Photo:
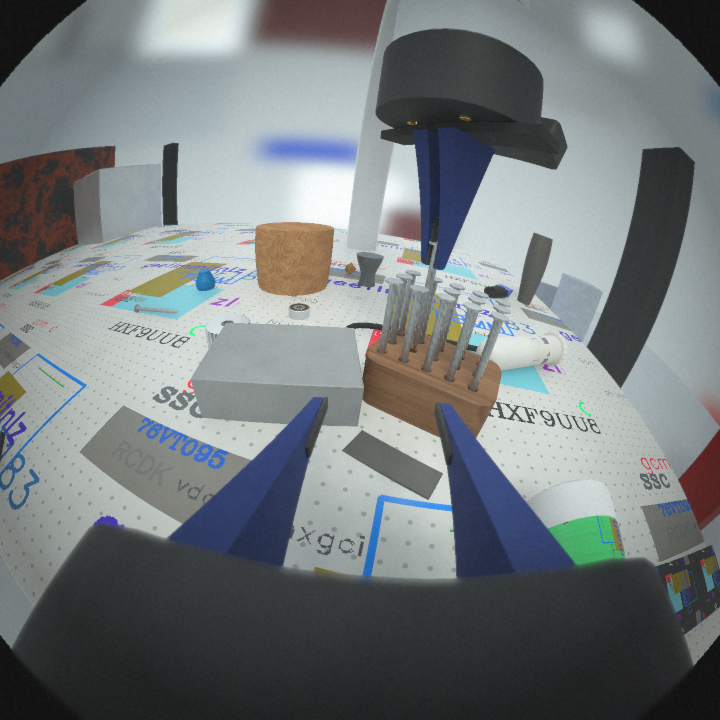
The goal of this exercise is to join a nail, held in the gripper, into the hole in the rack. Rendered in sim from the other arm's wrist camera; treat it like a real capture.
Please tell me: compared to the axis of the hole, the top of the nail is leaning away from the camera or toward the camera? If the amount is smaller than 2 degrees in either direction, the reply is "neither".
neither

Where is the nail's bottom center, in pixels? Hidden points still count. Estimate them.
(414, 349)

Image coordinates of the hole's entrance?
(412, 349)

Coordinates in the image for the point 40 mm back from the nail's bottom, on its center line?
(428, 286)

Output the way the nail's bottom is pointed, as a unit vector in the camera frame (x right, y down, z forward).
[-0.12, 0.83, 0.55]

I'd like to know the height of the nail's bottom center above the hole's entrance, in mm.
0 mm

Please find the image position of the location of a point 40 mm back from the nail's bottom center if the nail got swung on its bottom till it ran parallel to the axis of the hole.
(428, 286)

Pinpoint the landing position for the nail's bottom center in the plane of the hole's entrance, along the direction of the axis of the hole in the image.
(414, 349)
